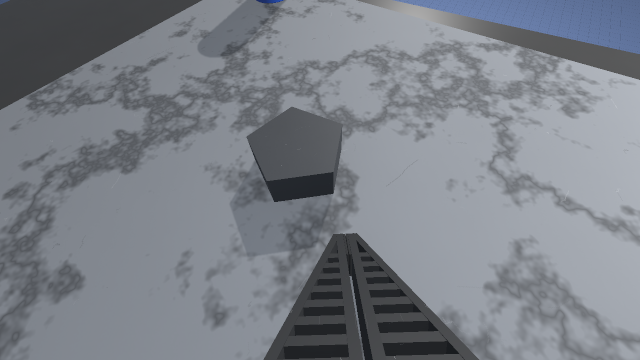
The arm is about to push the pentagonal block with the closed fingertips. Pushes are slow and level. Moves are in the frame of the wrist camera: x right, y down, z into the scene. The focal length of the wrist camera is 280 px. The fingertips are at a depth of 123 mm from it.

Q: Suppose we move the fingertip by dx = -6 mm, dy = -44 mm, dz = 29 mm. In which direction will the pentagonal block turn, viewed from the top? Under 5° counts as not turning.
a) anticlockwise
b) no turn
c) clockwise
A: a
